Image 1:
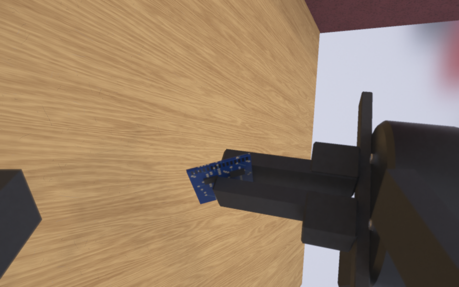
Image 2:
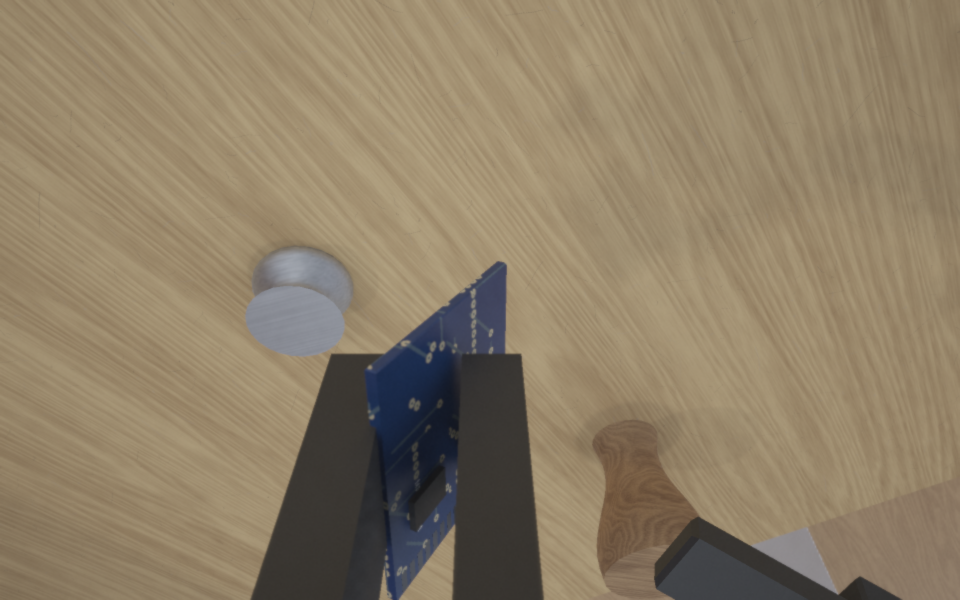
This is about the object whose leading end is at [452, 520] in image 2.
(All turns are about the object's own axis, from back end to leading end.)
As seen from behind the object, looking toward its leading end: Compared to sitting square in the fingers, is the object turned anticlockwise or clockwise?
clockwise
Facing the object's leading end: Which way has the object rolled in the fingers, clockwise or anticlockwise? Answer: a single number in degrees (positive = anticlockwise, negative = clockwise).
28
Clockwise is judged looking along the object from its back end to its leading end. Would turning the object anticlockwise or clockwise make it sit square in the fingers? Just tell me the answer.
anticlockwise
